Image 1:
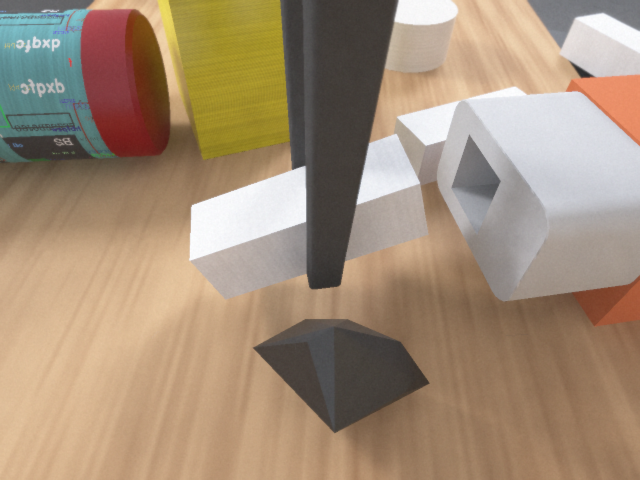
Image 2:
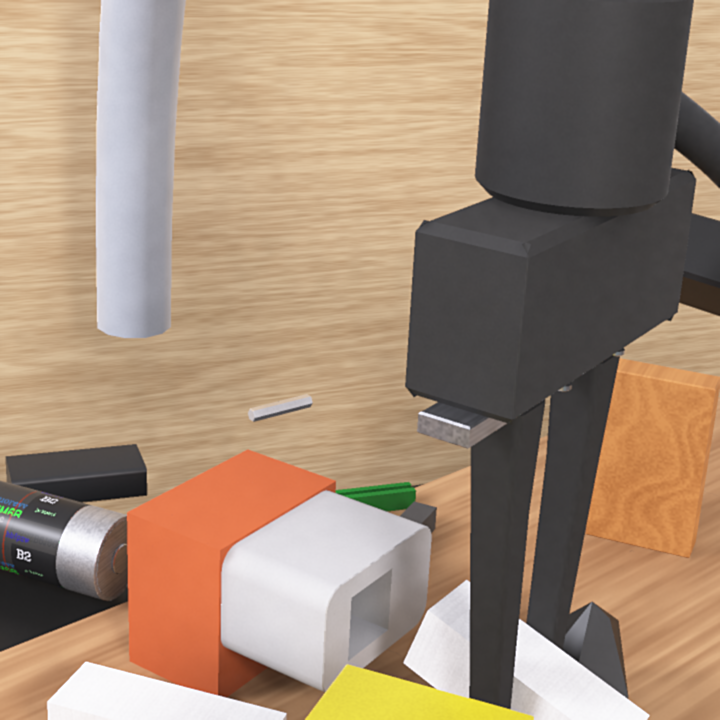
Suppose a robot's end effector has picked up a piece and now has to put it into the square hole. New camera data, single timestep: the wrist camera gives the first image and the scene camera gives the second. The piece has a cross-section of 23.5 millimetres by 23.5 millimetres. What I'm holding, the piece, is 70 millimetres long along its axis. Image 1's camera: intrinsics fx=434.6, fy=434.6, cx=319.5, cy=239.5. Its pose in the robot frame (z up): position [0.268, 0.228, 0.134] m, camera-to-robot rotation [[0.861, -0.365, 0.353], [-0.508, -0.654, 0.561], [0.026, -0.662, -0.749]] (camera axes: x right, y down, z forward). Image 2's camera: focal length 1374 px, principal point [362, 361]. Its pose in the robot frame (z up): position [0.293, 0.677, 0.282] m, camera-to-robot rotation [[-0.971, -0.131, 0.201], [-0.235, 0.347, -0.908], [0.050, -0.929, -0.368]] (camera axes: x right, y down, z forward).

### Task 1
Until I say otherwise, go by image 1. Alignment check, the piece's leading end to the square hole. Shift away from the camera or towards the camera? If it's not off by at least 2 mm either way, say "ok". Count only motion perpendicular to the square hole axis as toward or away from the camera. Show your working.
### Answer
Image 1: tip at [412, 184], square hole at [473, 185]
Image 2: tip at [435, 621], square hole at [370, 614]
Let g be the gap along the axis, d the offset away from image 1's camera, and s the offset downward in image 1
s ≈ -2.0 mm
In image 1 it looks 17.9 mm out along the axis: 0.89 g + 0.46 d = 17.9
In image 2 it looks -5.8 mm across the axis (down is positive): 0.98 d + 0.18 s = -5.8
Solving: g = 23.0 mm, d = -5.6 mm
=> Away
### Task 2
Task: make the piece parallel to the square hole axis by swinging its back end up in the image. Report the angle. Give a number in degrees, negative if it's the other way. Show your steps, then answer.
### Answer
Tip at [412, 184]
50 mm back along its center line: [264, 234]
If it were straight, that would be at [252, 200]
The difference has a component of 36.2 px down in the image
At about 3.2 px/mm, that's 36.2 / 3.2 = 11.3 mm
Its back end leans asin(11.3 / 50) = 13° that way, so its tip points up in the image
=> 13
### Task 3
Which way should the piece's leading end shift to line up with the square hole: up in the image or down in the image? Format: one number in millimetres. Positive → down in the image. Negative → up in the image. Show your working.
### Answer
Tip at [412, 184], square hole at [473, 185]
Gap along the axis ≈ 23.0 mm
Pushed straight in, it lands at [481, 178]
Its miss has a component of 6.2 px up in the image
Scale that way ≈ 3.07 px/mm
Offset = 6.2 / 3.07 = 2.0 mm
=> 2.0
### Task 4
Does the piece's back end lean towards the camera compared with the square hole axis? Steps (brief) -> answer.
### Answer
If it were straight, the piece would be seen about 70° from end-on
It's seen about 83° from end-on
Its back end leans 83 - 70 = 13° away from the camera, so its tip points towards the camera
=> No
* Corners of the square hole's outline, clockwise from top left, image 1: [469, 134], [500, 181], [476, 235], [451, 188]
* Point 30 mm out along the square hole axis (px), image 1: [386, 193]
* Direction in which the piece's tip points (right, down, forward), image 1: [0.94, -0.31, -0.12]
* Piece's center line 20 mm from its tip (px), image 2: [485, 659]
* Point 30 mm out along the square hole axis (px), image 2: [448, 646]
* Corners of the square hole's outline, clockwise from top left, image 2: [351, 597], [392, 568], [388, 629], [348, 661]
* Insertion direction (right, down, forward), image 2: [-0.82, -0.25, 0.51]
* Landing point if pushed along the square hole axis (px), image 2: [375, 597]
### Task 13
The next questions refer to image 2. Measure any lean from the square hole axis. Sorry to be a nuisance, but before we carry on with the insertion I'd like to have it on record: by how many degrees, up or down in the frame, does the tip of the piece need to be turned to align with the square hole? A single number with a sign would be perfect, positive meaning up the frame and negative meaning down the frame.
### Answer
-15°
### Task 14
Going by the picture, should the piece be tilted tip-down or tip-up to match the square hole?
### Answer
tip-down
